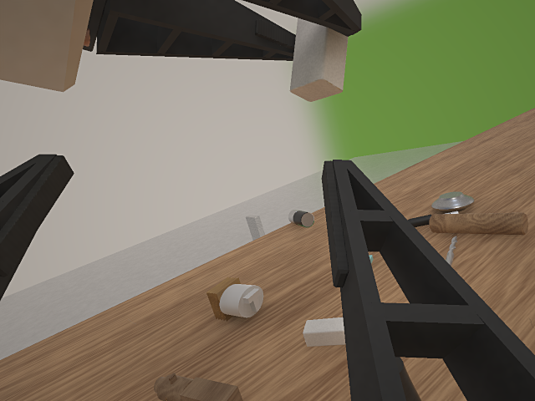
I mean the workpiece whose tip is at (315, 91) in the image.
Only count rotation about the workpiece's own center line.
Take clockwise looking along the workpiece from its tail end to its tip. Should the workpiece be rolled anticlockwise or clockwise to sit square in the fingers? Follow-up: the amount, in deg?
clockwise, 7 degrees
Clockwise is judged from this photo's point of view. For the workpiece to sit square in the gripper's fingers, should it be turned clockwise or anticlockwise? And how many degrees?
anticlockwise, 7 degrees
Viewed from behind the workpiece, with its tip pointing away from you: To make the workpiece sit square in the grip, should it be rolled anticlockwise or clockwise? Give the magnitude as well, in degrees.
clockwise, 7 degrees
